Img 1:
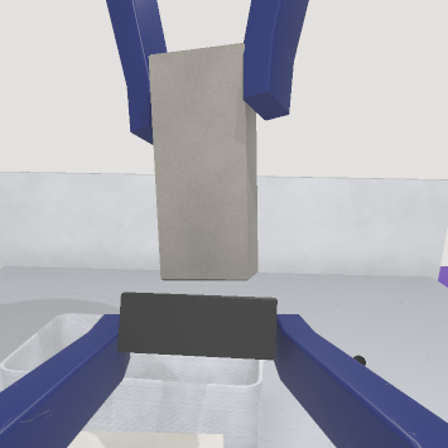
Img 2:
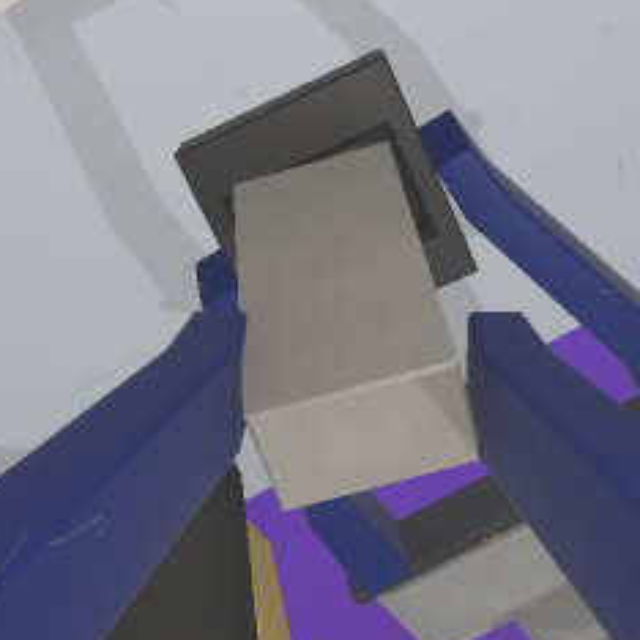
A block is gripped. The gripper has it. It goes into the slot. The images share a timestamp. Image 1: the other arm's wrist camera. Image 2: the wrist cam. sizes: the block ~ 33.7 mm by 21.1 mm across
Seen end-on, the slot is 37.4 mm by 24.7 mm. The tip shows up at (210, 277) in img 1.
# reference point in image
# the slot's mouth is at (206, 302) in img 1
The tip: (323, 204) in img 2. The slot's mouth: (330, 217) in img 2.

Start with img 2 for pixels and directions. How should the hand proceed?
Tilt the block's tail end 4° left and 16° toward the top of the picture, pivoting on its tip. Twist it 9° counterclockwise, as seen from its tail end. Move the block 1.9 mm right and 5.1 mm toward the bottom of the picture. Then push it straight in.
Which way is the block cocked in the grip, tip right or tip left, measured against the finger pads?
Left
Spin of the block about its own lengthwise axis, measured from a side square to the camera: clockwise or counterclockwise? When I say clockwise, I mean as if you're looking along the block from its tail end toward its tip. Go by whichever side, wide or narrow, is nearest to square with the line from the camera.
Counterclockwise
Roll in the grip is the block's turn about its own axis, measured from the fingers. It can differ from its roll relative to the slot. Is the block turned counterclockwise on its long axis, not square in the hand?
Yes
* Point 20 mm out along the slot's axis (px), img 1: (209, 249)
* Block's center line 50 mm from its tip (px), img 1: (206, 142)
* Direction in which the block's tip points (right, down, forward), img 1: [0.04, 0.97, 0.22]
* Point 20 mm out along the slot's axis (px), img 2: (333, 237)
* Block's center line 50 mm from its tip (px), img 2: (347, 336)
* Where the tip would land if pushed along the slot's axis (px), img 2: (322, 195)
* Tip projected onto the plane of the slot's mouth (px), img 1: (209, 303)
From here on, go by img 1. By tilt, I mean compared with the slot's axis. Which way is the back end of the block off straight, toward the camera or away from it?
Toward the camera, by 16°.
